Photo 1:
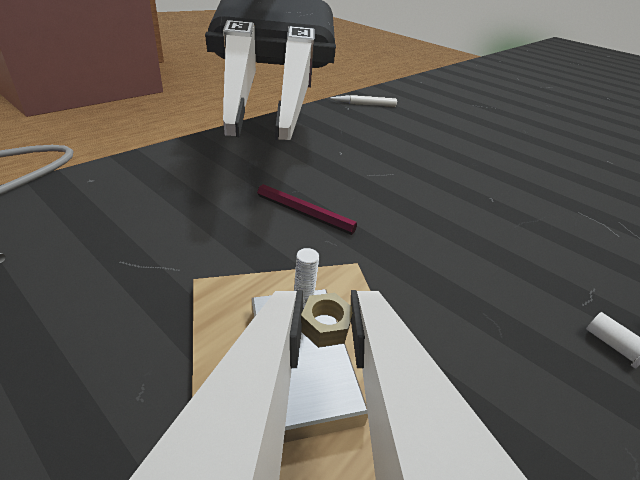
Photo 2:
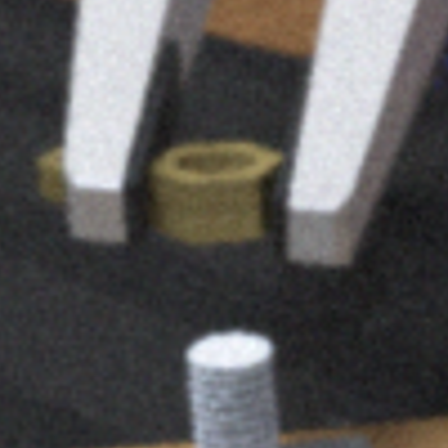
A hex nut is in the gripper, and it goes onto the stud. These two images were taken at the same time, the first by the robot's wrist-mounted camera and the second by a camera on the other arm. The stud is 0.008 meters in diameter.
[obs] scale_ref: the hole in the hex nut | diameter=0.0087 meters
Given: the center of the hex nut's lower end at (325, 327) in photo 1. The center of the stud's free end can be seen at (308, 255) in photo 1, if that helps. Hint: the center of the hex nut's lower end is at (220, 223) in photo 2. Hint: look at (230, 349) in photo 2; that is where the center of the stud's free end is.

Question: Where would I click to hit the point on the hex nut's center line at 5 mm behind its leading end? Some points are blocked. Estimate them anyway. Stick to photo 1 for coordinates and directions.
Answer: (327, 315)
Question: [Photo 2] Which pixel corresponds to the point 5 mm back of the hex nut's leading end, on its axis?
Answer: (217, 178)
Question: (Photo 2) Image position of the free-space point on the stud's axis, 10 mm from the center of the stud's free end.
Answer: (222, 247)
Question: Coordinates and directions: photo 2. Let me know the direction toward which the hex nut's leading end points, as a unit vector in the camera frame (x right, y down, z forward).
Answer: [0.01, 0.89, 0.45]
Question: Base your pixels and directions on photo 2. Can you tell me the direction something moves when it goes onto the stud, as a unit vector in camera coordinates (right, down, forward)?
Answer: [0.01, 0.89, 0.46]
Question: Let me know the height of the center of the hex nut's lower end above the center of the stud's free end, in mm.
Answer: 1
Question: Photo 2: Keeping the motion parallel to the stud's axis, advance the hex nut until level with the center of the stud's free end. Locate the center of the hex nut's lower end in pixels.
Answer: (221, 235)
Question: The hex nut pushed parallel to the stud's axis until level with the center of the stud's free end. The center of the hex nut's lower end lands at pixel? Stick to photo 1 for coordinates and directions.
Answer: (324, 330)
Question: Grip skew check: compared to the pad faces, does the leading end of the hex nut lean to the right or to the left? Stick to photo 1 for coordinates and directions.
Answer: left
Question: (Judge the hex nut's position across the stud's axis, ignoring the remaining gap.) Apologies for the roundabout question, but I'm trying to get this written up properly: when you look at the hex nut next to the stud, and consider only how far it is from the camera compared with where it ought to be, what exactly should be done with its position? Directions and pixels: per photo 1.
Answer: Move it farther from the camera
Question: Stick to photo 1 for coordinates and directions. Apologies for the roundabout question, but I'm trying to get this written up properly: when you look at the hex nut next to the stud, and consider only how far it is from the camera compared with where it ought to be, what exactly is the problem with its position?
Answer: It's too close to the camera
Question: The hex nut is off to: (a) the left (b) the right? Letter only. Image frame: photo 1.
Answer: b
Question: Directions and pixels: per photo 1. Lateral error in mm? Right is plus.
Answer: 8 mm
